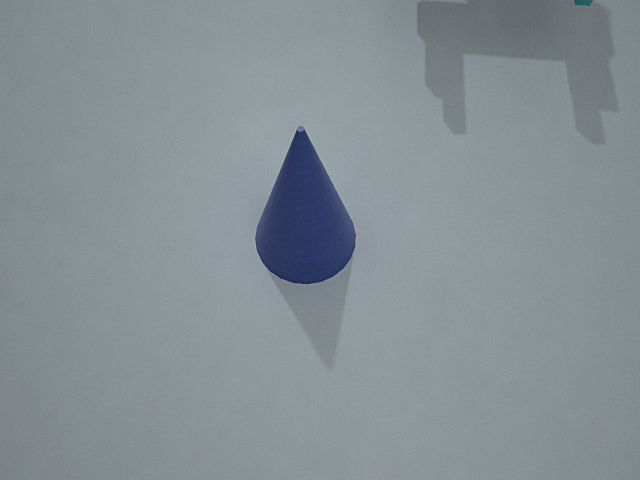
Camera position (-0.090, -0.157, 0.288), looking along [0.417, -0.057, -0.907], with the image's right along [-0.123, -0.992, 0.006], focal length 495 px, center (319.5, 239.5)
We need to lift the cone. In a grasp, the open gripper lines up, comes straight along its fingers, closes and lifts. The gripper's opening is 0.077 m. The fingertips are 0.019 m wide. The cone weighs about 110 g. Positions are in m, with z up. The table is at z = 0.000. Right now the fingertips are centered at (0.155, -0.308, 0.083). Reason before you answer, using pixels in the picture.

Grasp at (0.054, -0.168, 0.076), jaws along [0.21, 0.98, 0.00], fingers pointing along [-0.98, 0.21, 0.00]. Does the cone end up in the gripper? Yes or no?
Open fingertips: (228, 152) and (378, 164)
Their height above the table: 0.076 m
Way in: clear.
The fingers overlap it by 0.006 m from their tips.
They meet a corner or a slope.
That's too steep for friction to hold.
Answer: No
